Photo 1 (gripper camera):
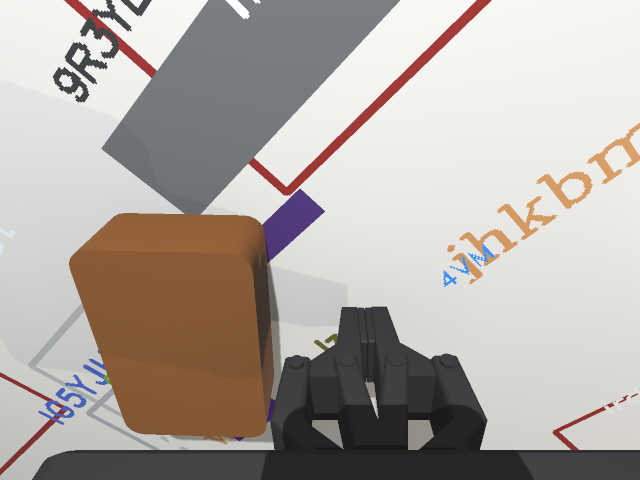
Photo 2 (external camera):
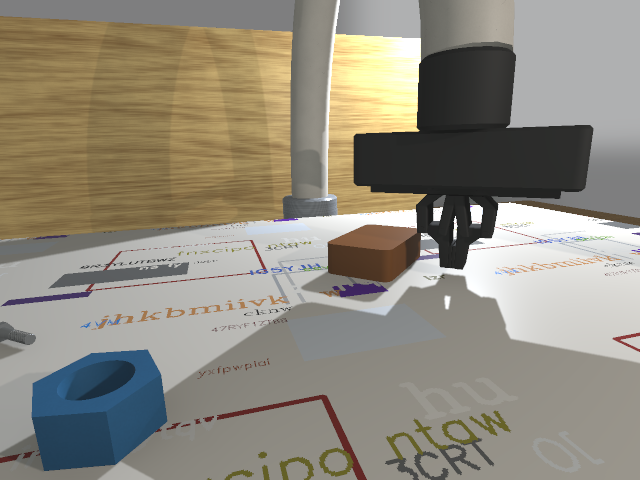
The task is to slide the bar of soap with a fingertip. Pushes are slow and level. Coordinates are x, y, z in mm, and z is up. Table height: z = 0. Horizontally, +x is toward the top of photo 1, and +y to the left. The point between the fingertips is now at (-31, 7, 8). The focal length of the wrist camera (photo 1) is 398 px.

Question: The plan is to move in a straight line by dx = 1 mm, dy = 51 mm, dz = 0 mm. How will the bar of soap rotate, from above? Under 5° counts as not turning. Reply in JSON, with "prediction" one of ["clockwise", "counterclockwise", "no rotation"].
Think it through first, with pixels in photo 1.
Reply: The push goes from (363, 327) to (229, 324).
In photo 1, it goes mostly left.
The center of mass is at (191, 332). Projected to the push's height, it's at (195, 323).
The push's line passes through the center of mass.
Pushing left, through the center of mass, slides it with almost no turn.
Answer: {"prediction": "no rotation"}

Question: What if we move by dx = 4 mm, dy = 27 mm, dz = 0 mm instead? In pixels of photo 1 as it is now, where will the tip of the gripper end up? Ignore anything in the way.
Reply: (292, 319)

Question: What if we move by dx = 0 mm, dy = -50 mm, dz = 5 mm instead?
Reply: (502, 338)

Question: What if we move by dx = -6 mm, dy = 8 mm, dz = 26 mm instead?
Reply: (345, 395)
